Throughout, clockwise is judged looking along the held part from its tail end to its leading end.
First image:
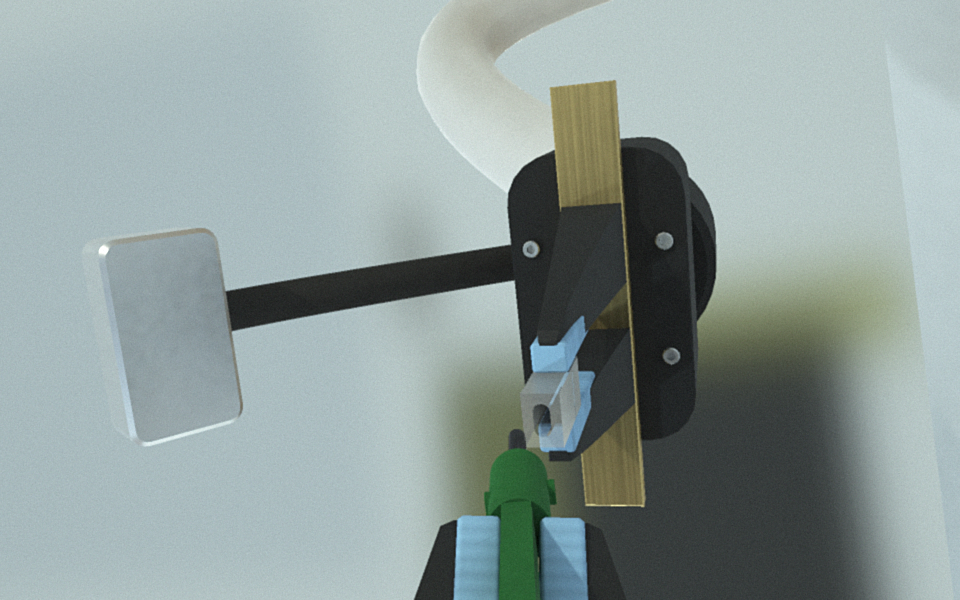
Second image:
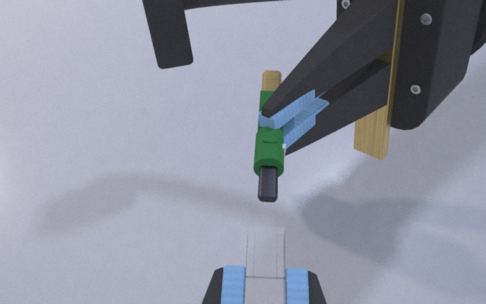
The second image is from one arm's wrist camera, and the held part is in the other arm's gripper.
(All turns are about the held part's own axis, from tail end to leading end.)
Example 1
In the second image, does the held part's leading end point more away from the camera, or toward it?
toward
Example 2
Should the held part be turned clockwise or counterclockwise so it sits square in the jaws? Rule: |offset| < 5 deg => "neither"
clockwise
